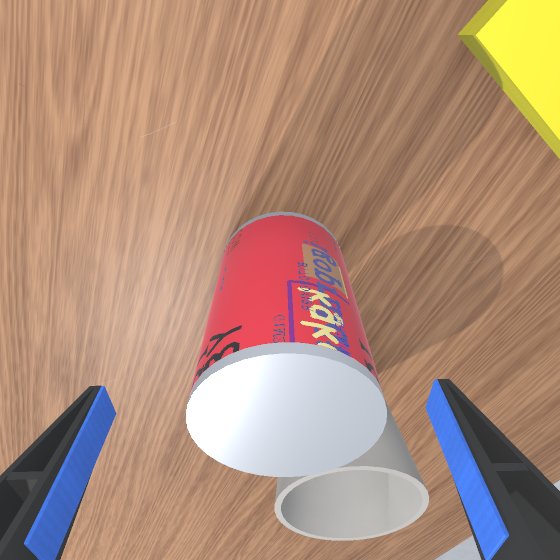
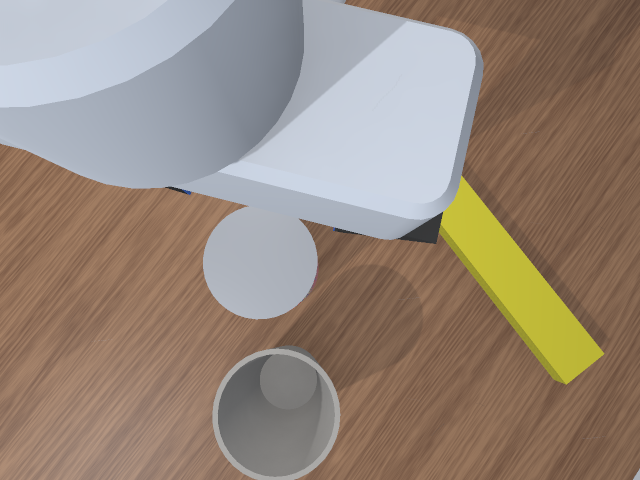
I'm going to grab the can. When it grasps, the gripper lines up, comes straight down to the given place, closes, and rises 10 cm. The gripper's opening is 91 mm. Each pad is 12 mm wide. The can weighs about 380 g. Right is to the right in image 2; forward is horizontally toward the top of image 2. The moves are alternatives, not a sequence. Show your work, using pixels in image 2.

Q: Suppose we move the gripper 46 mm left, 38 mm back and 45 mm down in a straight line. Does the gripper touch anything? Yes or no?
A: Path of the gripper's tip: (263, 203) to (208, 268)
Height above the table: 125 mm to 80 mm
After 25 mm, a finger hits the can at (308, 253).
Answer: Yes

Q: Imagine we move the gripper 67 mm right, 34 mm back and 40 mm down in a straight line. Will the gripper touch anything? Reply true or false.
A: Path of the gripper's tip: (263, 203) to (366, 262)
Height above the table: 125 mm to 84 mm
After 31 mm, a finger hits the can at (236, 210).
Answer: true
